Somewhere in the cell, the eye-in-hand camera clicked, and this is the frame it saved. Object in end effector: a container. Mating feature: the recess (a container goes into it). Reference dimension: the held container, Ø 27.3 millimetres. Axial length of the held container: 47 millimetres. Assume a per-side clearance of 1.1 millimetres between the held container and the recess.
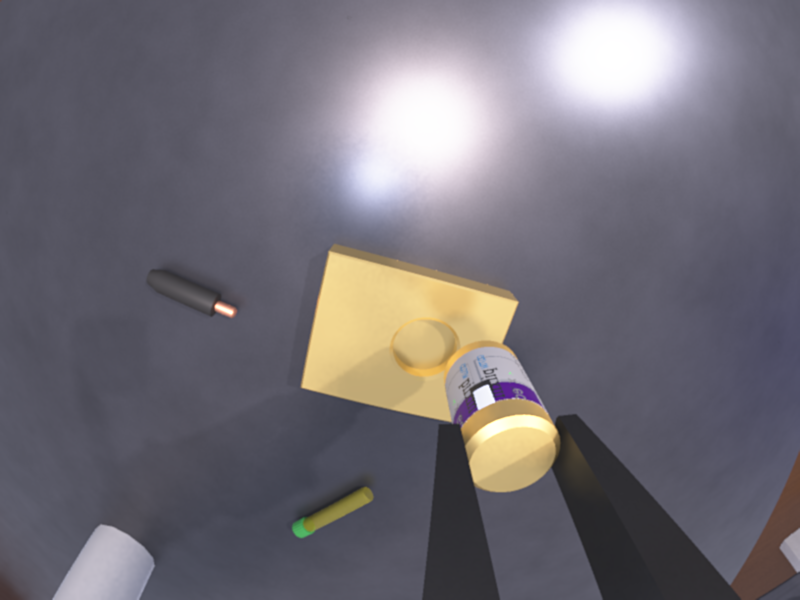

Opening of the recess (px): (425, 350)
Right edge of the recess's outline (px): (456, 342)
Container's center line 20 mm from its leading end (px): (492, 403)
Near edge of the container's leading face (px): (474, 344)
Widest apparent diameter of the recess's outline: 65 px
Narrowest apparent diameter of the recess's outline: 57 px
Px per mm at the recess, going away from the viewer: 2.0
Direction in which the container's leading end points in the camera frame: [-0.01, -0.33, 0.94]
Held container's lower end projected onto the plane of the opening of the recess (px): (464, 327)
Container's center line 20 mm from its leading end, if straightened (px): (492, 403)
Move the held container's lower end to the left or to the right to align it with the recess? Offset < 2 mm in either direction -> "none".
Left
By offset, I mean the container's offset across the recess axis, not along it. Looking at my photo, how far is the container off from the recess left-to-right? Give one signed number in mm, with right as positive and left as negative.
+20 mm
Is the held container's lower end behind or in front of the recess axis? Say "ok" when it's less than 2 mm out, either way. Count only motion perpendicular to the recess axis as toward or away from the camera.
In front
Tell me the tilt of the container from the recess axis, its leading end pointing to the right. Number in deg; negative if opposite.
0
